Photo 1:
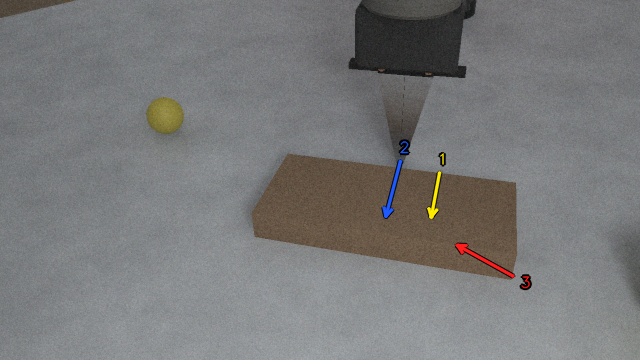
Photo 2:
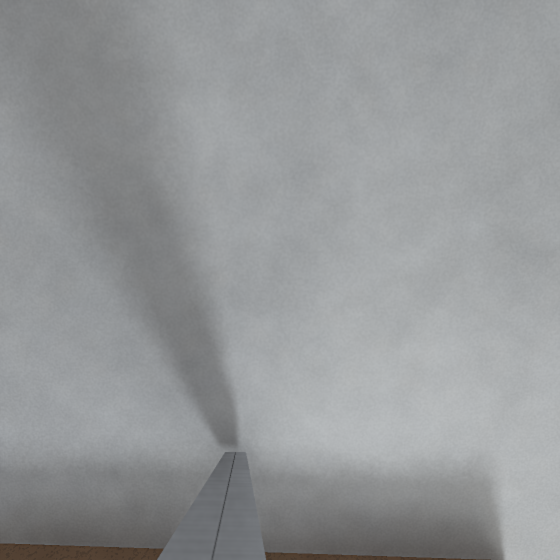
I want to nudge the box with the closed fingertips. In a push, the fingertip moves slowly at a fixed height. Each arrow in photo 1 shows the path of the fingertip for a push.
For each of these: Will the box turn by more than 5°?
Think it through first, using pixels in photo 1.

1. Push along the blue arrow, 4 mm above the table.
Center of mass: (386, 209)
Path: (400, 161) to (385, 216)
The line of the push goes through the center of mass.
That leaves almost no lever to turn it.
Answer: No
